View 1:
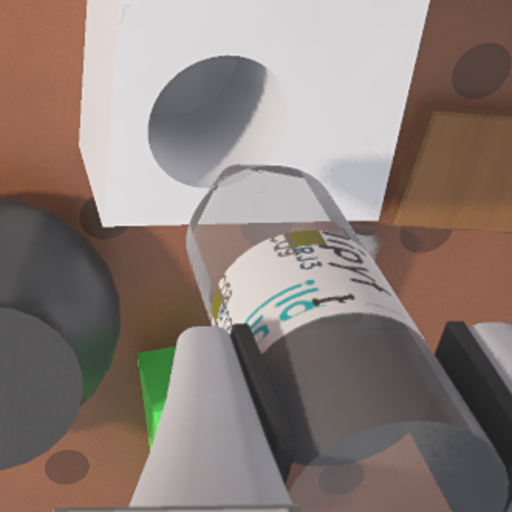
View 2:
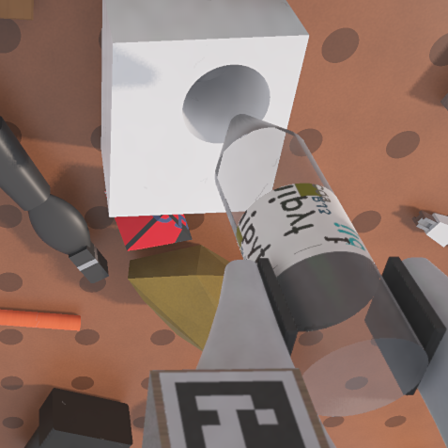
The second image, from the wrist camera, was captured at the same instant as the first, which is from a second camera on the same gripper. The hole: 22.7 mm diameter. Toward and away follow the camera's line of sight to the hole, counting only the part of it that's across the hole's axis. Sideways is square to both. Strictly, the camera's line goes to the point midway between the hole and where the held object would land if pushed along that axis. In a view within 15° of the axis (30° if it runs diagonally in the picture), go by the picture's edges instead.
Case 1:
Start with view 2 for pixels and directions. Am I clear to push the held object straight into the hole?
No. Move the held object 1.6 mm left and 3.1 mm away from the camera. Then guide it straight in.
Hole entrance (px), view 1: (217, 124)
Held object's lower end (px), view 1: (234, 179)
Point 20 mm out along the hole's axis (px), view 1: (247, 174)
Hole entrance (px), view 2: (225, 105)
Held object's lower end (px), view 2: (240, 123)
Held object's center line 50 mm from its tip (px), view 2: (307, 266)
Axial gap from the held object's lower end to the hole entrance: 14.2 mm
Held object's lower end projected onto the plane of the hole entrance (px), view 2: (228, 93)
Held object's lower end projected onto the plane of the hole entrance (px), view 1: (214, 144)
